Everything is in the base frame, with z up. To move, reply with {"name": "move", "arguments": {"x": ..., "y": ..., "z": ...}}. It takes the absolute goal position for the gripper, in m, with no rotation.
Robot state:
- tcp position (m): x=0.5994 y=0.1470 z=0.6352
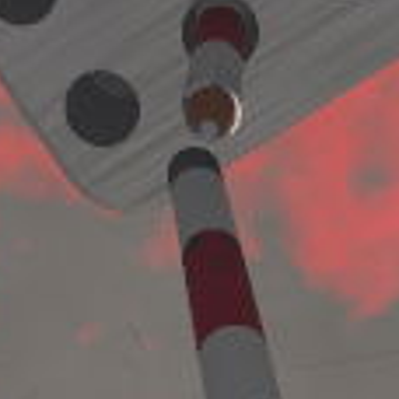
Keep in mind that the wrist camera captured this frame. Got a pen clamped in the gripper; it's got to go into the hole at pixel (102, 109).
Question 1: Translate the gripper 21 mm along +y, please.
{"name": "move", "arguments": {"x": 0.5994, "y": 0.1680, "z": 0.6352}}
